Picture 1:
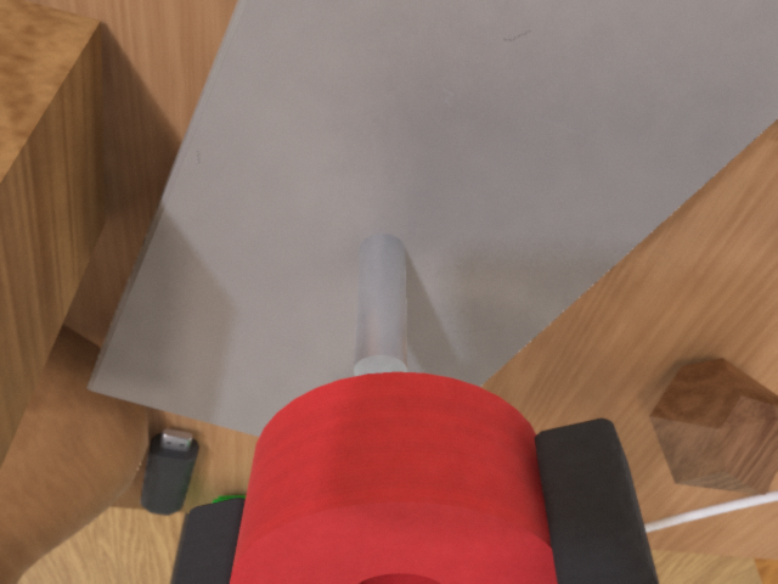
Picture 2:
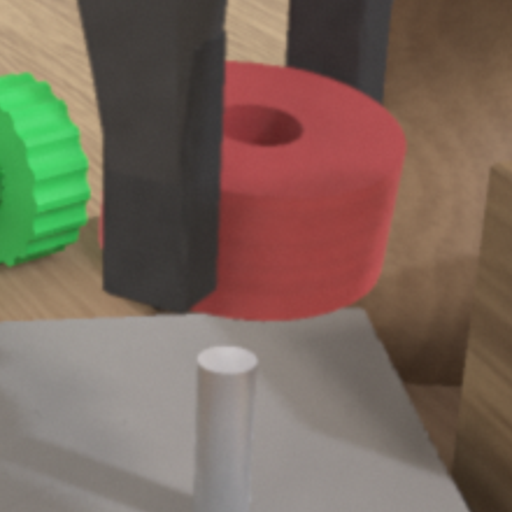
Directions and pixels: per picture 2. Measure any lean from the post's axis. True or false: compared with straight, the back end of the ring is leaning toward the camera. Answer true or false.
true
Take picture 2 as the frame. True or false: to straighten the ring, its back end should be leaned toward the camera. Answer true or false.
false
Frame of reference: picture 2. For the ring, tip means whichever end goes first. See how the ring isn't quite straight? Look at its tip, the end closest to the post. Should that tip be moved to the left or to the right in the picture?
Right
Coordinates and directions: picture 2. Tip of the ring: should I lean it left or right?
Right.
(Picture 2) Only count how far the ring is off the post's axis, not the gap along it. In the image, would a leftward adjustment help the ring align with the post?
Yes
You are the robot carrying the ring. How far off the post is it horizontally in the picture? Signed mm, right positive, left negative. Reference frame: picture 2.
+1.0 mm
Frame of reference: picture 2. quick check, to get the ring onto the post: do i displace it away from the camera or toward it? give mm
away from the camera, 5.2 mm
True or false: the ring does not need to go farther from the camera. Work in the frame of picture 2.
False
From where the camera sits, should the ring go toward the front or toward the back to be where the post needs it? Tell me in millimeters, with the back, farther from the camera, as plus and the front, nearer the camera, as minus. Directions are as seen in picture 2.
+5.2 mm
